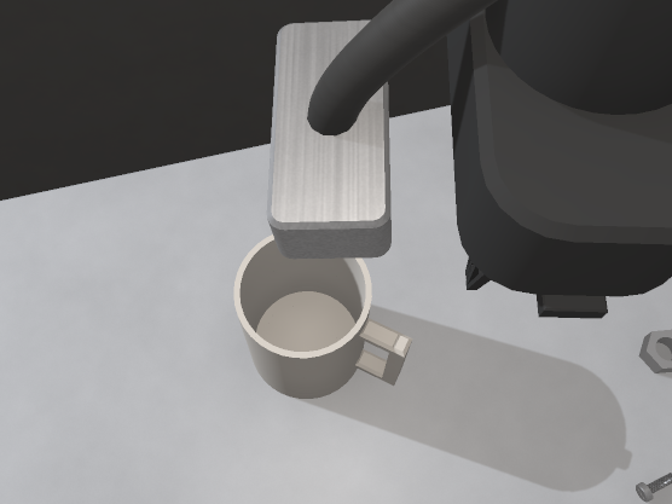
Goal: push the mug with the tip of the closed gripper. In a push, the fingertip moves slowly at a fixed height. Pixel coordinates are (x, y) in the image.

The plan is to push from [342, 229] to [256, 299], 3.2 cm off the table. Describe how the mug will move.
It slides, and turns counterclockwise by about 45° (seen from above).

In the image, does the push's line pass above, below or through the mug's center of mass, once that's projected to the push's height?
Above it

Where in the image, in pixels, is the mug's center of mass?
[314, 326]

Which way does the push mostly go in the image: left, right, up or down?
left
